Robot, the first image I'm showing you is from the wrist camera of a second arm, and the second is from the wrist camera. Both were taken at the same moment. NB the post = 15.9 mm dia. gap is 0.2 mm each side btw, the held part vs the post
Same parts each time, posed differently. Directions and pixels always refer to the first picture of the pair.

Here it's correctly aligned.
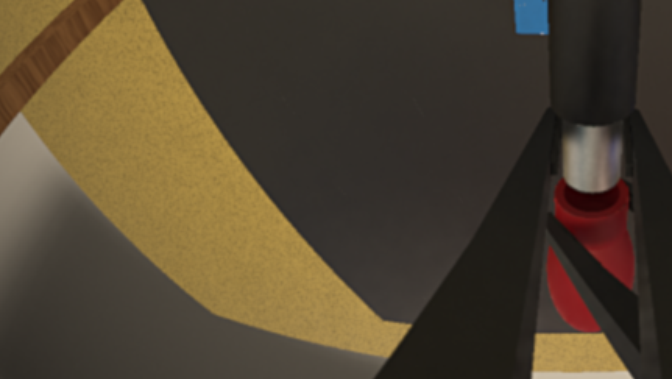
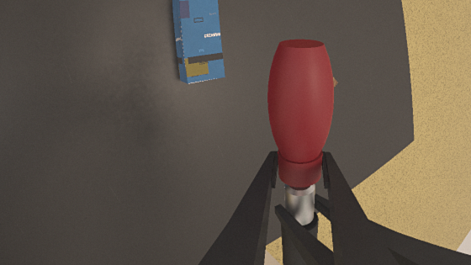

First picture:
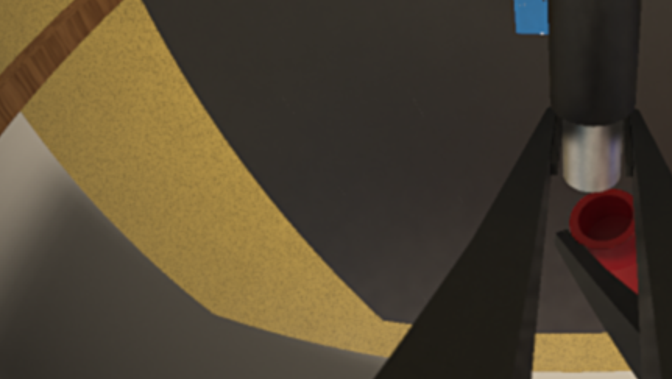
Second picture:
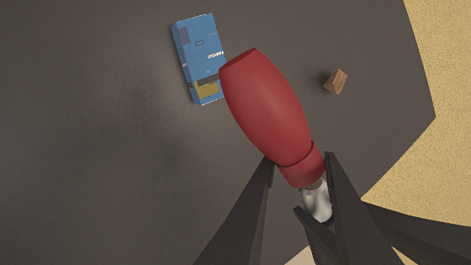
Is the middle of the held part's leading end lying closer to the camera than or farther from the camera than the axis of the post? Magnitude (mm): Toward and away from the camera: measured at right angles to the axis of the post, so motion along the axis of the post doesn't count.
4.3 mm closer
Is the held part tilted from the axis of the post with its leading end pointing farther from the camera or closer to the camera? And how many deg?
10.1° closer
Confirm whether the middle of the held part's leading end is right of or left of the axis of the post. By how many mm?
4.0 mm right
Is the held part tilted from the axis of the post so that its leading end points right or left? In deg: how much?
13.1° left
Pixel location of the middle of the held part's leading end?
[605, 217]
